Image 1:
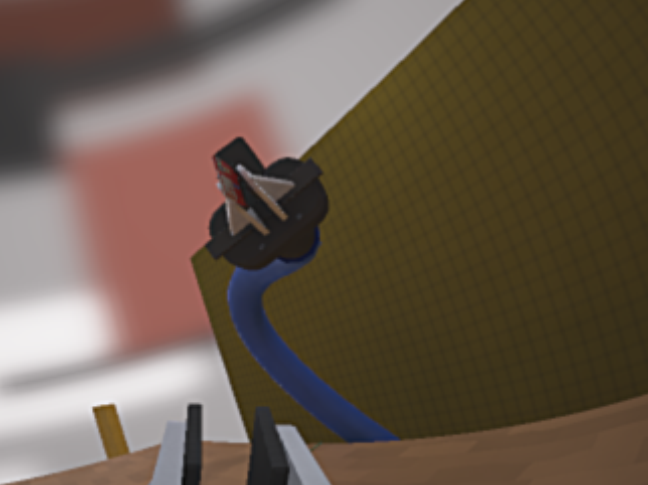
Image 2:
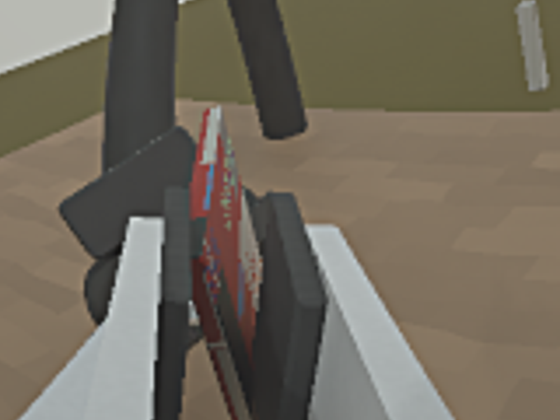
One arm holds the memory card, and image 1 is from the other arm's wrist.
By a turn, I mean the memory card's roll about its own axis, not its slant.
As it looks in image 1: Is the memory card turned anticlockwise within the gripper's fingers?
no
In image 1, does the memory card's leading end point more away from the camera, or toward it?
toward
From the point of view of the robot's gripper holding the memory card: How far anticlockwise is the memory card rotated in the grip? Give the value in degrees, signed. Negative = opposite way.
+18
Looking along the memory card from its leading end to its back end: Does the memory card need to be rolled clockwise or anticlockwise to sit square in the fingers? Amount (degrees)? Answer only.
anticlockwise, 18°
